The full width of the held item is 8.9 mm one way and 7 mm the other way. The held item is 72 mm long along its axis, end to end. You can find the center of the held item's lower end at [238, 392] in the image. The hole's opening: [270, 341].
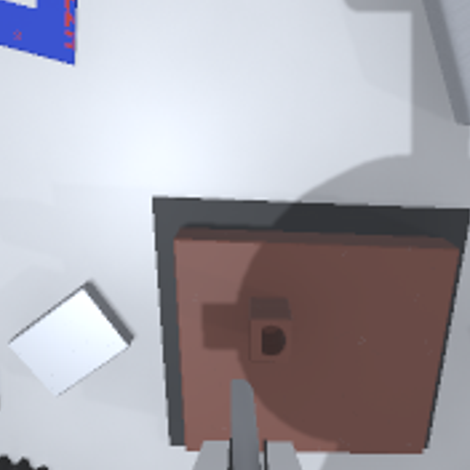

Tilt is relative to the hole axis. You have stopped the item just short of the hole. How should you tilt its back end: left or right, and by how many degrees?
Left, 2.1°
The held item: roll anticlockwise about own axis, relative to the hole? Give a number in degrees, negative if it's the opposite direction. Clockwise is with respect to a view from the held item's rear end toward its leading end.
0.0
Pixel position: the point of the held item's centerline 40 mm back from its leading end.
[242, 449]
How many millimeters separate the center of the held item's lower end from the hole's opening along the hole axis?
Can't tell exactly at this size: about 0 to 17 mm. A closer look would help.
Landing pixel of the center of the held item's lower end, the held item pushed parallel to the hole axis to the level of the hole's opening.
[239, 380]
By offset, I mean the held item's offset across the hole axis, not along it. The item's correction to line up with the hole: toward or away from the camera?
Toward
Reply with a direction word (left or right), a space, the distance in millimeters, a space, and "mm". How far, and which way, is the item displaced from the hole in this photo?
left 10.4 mm
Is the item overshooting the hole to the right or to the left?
left
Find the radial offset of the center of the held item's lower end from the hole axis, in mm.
16.5 mm
